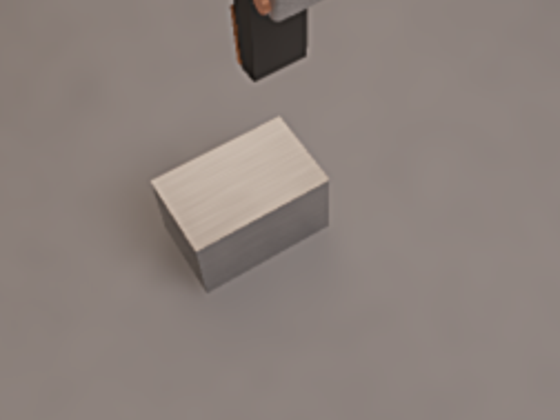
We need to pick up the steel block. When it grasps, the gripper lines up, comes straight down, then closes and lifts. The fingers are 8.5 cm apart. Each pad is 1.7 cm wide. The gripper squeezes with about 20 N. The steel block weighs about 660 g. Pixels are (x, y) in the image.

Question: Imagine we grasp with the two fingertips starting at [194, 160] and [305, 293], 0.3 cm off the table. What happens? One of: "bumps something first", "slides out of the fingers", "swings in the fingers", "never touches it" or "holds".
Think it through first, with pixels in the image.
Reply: Way in: clear.
The fingers overlap it by 3.2 cm from their tips.
Width at the pads: 3.9 cm
Once gripped, the pads press on it about 5° from head-on.
Weight: about 660 g
Center of mass: [243, 204], 0.1 cm horizontally from the middle of where it's gripped
The pads can hold that.
Answer: holds
